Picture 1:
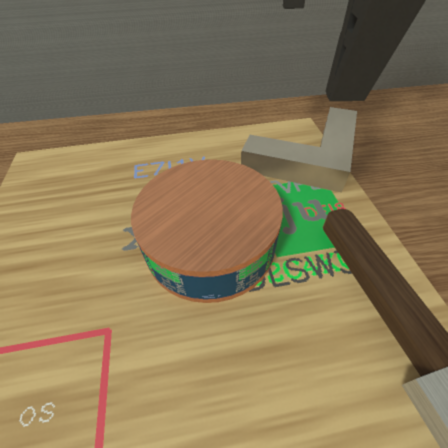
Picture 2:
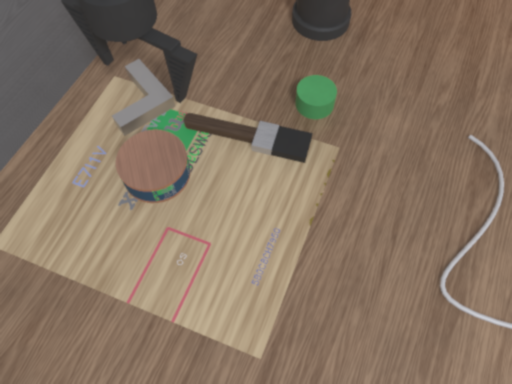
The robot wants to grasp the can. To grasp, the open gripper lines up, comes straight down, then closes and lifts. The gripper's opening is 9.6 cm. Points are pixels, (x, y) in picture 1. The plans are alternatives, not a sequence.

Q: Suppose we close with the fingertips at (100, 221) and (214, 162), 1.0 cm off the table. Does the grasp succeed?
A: No

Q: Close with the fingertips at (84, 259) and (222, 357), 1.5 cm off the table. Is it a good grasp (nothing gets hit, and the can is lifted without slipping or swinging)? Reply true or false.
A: false

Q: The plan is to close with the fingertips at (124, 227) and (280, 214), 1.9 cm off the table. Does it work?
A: Yes
